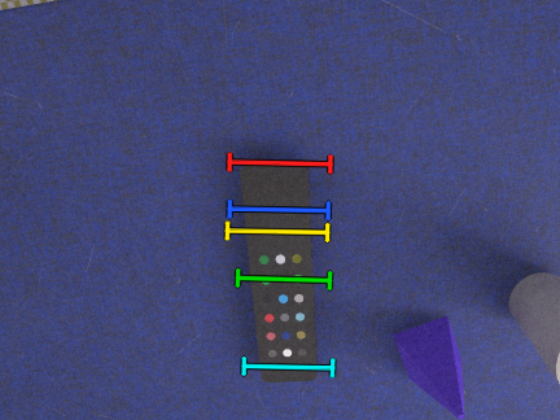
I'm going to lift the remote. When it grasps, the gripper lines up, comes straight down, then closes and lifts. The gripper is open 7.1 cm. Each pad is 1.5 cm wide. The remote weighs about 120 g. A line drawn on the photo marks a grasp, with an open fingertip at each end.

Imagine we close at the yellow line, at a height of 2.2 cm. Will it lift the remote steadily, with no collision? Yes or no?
No
